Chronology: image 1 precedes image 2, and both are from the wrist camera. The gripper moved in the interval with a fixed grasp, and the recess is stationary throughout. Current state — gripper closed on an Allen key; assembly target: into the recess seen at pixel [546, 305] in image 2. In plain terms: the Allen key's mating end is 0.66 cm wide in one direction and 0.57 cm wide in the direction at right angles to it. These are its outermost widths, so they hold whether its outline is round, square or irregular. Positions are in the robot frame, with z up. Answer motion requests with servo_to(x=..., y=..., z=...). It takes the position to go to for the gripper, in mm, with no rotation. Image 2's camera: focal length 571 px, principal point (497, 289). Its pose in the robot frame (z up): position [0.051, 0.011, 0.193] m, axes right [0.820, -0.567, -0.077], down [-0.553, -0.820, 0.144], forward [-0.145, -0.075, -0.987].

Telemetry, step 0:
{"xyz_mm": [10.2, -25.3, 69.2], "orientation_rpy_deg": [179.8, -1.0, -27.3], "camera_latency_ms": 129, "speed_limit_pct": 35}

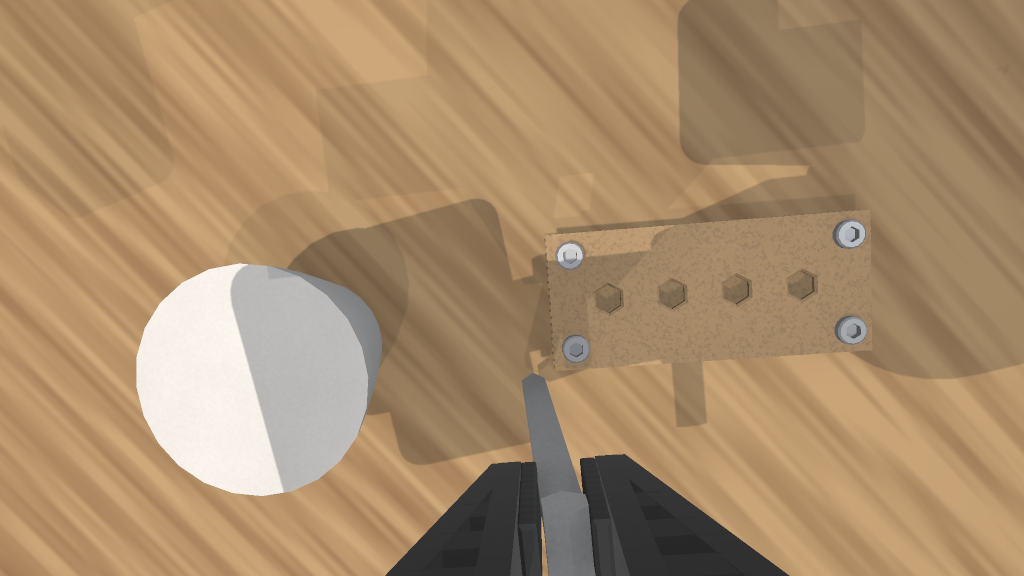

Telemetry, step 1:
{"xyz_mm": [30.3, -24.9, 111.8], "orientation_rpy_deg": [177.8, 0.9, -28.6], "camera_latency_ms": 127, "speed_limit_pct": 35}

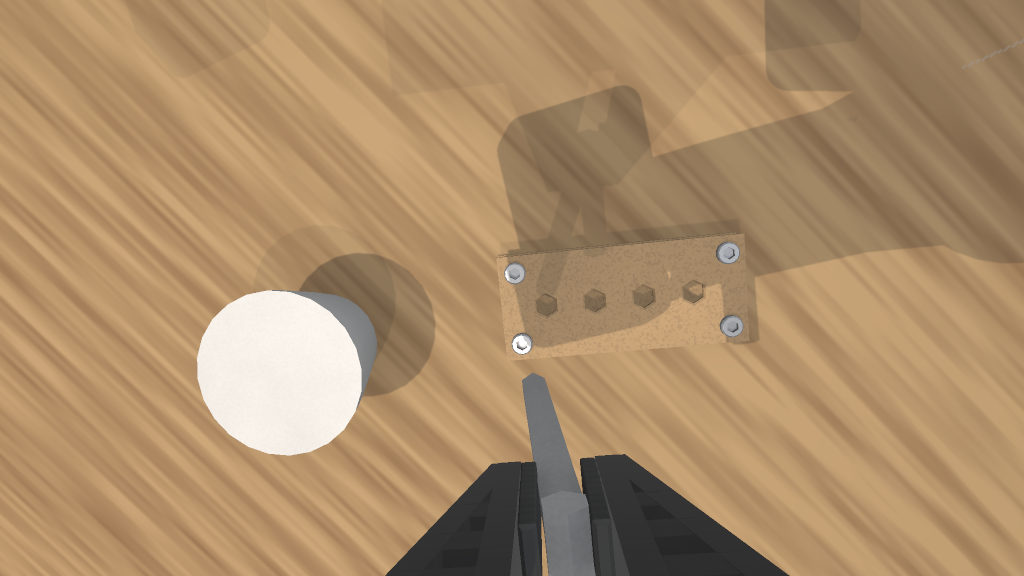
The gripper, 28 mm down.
servo_to(x=30.3, y=-24.9, z=83.8)
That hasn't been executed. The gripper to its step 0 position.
servo_to(x=10.2, y=-25.3, z=69.2)
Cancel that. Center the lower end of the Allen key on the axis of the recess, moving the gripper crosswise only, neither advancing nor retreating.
servo_to(x=40.2, y=-16.1, z=111.8)
